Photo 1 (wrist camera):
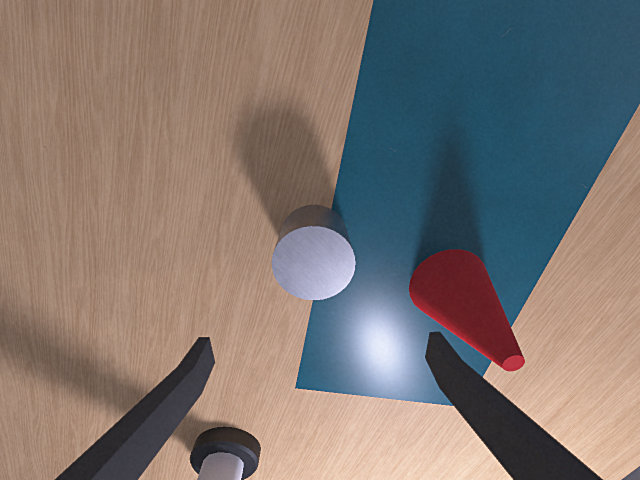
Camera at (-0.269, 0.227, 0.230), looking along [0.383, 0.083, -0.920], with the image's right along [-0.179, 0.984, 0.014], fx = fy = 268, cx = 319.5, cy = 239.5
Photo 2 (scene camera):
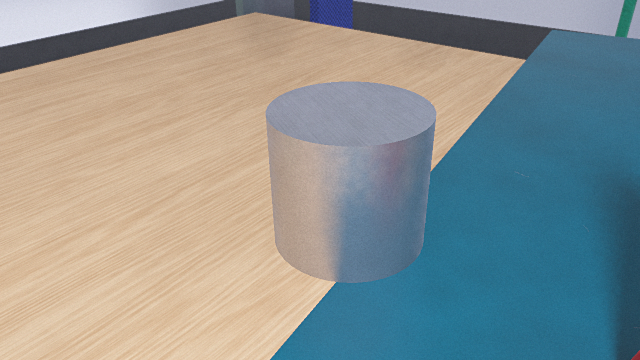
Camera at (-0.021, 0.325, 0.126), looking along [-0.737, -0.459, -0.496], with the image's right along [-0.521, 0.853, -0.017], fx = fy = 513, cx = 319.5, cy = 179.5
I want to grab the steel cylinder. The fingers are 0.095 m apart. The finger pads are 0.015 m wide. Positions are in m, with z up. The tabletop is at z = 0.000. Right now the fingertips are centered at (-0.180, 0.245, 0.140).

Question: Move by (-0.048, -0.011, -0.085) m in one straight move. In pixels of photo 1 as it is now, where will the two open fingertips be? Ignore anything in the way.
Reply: (243, 195) and (386, 192)

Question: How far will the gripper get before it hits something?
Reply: All the way

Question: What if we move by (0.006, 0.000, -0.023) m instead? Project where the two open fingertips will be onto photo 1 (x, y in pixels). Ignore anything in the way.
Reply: (227, 324) and (407, 320)

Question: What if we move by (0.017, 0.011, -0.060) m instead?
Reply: (260, 302) and (401, 299)

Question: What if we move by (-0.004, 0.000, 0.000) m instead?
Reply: (212, 342) and (430, 338)

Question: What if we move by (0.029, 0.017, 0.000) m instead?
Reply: (245, 398) and (439, 394)

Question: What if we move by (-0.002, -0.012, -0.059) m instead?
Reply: (226, 274) and (375, 271)

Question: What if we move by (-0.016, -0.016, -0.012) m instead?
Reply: (187, 298) and (395, 294)

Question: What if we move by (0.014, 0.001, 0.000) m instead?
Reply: (214, 373) and (419, 368)
